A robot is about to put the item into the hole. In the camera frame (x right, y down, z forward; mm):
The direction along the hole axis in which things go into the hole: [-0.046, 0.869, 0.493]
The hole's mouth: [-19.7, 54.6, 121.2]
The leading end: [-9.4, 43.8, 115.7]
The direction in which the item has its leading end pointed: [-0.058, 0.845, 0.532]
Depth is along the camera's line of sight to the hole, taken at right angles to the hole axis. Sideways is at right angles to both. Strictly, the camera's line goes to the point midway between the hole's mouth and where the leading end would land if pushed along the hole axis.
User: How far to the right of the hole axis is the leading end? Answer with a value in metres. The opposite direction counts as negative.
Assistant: 0.010
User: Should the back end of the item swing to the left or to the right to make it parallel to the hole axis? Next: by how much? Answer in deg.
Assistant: 0°
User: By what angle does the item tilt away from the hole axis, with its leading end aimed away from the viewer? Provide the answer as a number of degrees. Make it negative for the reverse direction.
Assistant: 3
